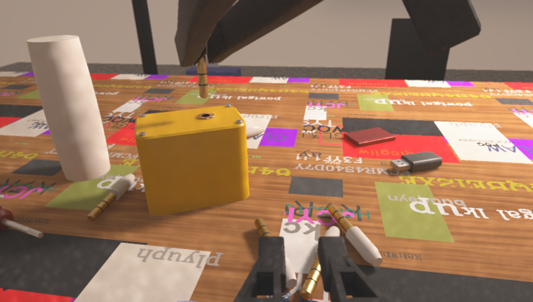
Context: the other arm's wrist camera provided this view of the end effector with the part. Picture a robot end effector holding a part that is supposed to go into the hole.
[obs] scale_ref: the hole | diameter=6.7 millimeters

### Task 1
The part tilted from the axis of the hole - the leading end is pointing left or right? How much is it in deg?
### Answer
left, 1 degree
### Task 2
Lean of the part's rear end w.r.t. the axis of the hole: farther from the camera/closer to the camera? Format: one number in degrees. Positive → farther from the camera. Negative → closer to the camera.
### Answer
2
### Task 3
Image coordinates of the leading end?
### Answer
(204, 97)
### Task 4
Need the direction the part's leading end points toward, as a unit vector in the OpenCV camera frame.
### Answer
[0.01, 0.92, 0.39]
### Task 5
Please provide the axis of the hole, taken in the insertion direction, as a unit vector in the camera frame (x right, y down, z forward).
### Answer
[0.02, 0.90, 0.43]
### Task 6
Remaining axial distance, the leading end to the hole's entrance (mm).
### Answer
13.6 mm
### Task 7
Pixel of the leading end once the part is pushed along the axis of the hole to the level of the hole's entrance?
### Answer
(205, 115)
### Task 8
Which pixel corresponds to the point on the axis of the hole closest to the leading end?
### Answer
(203, 97)
